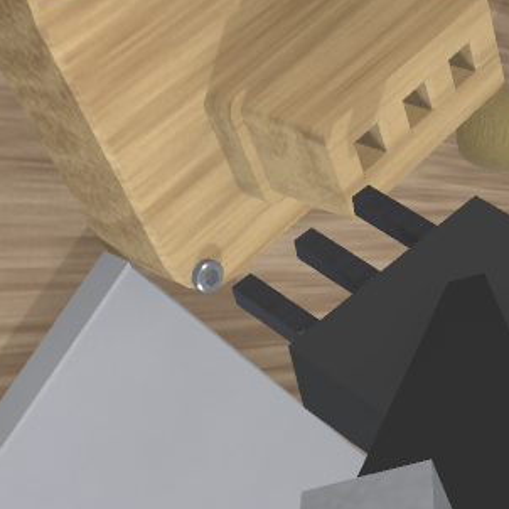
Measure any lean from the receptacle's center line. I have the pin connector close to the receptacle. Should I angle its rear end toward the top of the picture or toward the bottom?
Top

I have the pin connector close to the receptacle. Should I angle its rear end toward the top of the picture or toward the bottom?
Top

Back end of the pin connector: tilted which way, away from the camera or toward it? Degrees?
Away from the camera, 5°

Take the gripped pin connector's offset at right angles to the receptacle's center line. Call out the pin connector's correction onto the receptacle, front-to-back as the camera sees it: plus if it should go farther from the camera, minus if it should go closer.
+21 mm

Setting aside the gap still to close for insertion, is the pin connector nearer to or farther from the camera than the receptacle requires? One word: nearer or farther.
nearer

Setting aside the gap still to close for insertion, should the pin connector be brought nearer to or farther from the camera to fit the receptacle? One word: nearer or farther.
farther

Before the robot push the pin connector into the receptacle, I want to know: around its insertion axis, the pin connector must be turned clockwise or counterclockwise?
Counterclockwise

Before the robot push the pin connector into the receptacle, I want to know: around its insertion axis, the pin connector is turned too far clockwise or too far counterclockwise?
Too far clockwise

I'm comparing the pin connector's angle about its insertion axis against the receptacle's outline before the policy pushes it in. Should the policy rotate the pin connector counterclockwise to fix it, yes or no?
Yes.

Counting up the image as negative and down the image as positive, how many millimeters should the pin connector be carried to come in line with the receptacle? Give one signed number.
-25 mm
